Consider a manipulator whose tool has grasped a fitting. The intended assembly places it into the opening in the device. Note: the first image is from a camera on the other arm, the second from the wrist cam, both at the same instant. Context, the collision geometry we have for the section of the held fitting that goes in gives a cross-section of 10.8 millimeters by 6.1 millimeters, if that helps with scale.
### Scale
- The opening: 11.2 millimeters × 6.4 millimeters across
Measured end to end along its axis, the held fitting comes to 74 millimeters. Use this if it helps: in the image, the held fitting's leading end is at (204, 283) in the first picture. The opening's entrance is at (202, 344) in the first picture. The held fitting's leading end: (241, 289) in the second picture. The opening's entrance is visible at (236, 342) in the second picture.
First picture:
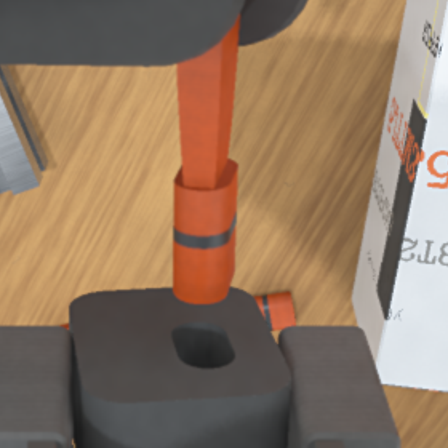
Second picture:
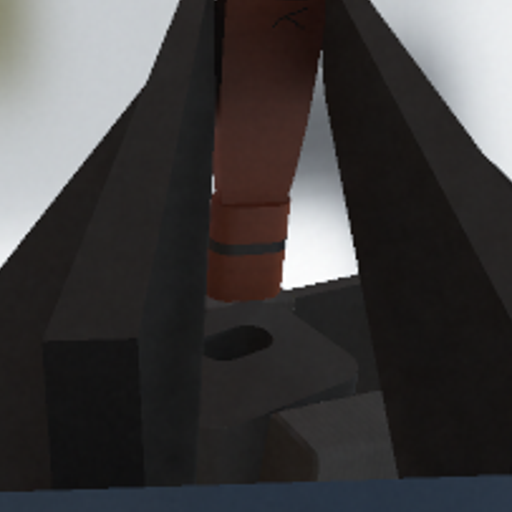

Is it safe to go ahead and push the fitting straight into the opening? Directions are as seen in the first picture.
No. Roll the fitting 19.8° anticlockwise, as seen from its tail end. Then slide it straight in.

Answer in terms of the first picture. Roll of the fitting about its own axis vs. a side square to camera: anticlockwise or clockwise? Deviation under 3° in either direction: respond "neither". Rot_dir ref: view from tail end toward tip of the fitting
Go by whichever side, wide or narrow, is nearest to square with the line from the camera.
clockwise

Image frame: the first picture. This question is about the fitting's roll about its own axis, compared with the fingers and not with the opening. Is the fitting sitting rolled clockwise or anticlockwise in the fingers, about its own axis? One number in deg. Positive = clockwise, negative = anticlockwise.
-17.4
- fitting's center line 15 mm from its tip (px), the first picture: (206, 155)
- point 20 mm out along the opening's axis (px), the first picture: (206, 178)
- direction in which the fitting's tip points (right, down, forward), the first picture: [0.01, 0.92, 0.40]
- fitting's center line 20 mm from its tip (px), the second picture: (256, 148)
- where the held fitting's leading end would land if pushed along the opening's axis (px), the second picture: (236, 342)
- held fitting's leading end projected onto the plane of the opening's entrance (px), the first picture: (202, 344)
